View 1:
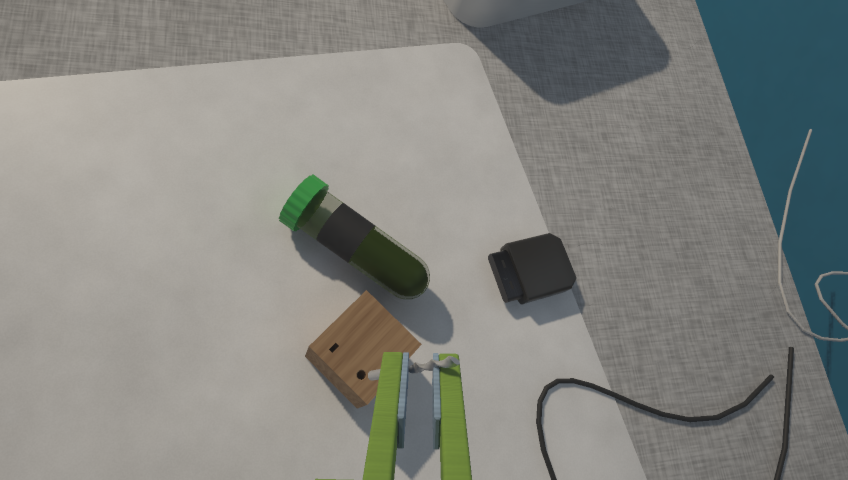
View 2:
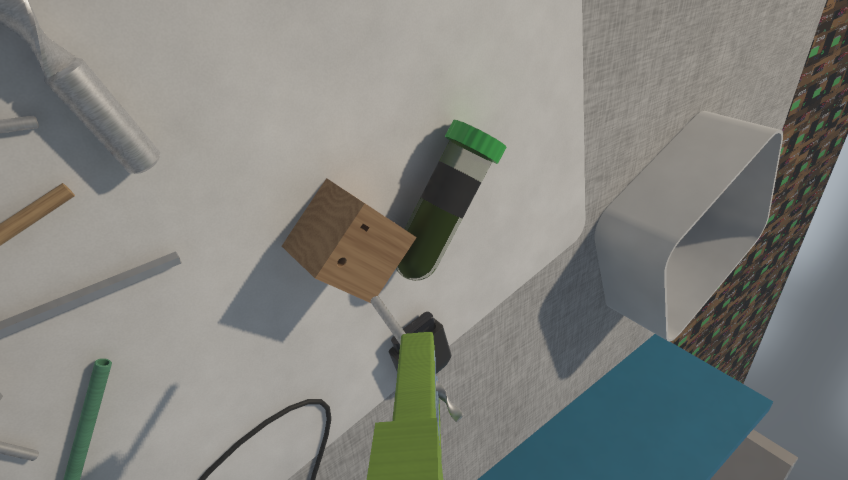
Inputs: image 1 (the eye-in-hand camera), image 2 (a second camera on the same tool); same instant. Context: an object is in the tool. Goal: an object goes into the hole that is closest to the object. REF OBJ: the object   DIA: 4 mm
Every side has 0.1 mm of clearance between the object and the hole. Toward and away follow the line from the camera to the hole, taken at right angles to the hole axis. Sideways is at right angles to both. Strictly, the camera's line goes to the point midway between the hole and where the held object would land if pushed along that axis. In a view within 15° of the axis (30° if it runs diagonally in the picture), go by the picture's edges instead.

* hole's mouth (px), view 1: [361, 375]
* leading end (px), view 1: [371, 375]
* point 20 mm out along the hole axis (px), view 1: [368, 369]
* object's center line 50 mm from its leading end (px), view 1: [445, 362]
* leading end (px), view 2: [374, 298]
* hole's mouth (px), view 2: [341, 262]
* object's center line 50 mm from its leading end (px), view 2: [450, 405]
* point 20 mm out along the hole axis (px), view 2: [367, 284]
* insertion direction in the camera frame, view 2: [-0.62, -0.41, 0.67]
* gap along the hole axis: 30.5 mm
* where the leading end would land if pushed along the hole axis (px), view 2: [334, 264]
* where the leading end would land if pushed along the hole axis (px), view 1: [360, 383]
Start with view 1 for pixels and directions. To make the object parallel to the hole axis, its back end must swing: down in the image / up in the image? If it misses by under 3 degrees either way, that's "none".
none
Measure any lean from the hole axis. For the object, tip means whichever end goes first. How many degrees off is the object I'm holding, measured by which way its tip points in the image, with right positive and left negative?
-20°
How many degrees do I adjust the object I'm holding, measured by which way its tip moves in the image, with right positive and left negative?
20°
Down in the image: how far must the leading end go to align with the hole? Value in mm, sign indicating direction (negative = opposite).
-3.6
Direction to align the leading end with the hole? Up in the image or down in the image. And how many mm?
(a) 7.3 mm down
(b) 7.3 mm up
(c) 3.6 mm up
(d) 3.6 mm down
c
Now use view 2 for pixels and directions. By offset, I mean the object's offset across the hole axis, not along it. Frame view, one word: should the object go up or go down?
up
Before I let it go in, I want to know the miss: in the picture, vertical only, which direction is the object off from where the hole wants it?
Down
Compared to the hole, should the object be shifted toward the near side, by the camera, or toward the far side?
Toward the far side, 2.5 mm.
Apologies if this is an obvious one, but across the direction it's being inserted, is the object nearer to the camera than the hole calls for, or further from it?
nearer
